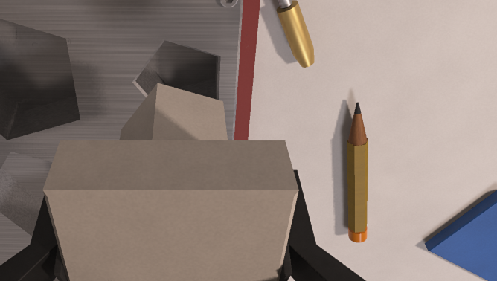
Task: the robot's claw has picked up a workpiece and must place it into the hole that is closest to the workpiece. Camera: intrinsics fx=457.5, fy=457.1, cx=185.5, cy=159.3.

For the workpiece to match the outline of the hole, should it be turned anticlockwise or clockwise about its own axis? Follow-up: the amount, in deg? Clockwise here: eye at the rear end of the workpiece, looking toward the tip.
Anticlockwise, 1°
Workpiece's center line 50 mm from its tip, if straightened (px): (166, 235)
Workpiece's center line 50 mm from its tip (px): (173, 240)
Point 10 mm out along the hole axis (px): (179, 94)
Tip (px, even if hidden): (176, 127)

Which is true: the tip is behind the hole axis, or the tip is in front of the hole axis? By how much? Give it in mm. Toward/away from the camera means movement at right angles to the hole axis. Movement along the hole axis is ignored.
In front, 5.1 mm
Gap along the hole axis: 41.8 mm
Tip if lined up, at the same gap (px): (174, 139)
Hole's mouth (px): (180, 82)
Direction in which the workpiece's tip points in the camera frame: [0.00, -0.64, 0.77]

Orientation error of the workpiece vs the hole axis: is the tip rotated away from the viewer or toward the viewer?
Toward

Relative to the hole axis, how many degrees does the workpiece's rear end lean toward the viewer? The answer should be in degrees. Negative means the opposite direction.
-2
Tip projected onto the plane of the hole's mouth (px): (182, 71)

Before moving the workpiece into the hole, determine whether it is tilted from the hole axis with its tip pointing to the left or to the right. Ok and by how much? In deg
Left, 2°

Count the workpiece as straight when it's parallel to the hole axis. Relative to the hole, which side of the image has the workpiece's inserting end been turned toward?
Left
